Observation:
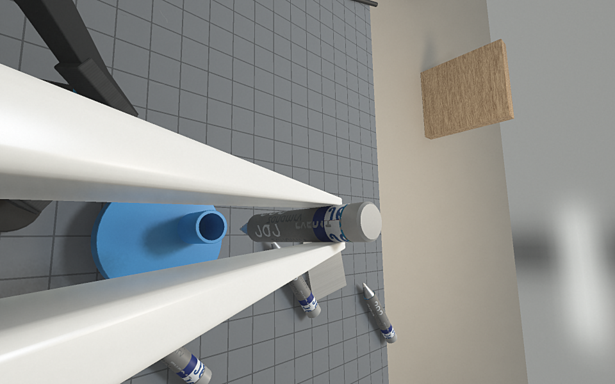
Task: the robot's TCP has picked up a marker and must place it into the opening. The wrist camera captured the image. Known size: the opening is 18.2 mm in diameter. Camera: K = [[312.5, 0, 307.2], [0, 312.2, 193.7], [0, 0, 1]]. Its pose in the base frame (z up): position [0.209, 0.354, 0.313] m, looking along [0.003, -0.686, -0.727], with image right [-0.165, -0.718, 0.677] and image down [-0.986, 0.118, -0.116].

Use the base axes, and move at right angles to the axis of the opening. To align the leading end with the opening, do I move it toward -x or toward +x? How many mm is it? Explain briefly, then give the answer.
Move toward the bottom of the picture ≈ -2.9 mm, along [-0.99, 0.12, 0.00]
Move further from the camera ≈ -1.7 mm, along [-0.12, -0.99, 0.00]
x: -2.9 × -0.99 + -1.7 × -0.12 = 3.1 mm
Answer: +x, 3.1 mm

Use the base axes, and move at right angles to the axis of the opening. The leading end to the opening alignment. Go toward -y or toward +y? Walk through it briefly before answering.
Move toward the bottom of the picture ≈ -2.9 mm, along [-0.99, 0.12, 0.00]
Move further from the camera ≈ -1.7 mm, along [-0.12, -0.99, 0.00]
y: -2.9 × 0.12 + -1.7 × -0.99 = 1.3 mm
Answer: +y

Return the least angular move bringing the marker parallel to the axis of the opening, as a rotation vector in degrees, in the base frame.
[0, 0, 0]

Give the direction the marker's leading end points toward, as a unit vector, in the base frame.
[0.00, 0.00, -1.00]

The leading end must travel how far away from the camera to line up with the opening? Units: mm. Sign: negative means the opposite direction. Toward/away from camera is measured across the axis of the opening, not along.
-1.7

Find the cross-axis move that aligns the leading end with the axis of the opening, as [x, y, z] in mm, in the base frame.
[3.1, 1.3, 0.0]

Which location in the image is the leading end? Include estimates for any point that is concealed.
(240, 229)

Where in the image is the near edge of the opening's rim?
(198, 227)

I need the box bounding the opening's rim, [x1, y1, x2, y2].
[198, 213, 224, 240]

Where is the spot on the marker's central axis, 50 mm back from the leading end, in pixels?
(295, 225)

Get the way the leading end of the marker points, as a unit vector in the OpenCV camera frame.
[-0.68, 0.11, 0.73]

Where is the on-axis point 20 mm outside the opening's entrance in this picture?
(226, 225)

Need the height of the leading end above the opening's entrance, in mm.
33.7 mm

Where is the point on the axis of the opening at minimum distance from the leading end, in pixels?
(237, 224)

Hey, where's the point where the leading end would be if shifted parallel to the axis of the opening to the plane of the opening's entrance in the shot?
(214, 230)

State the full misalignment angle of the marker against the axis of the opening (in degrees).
0°
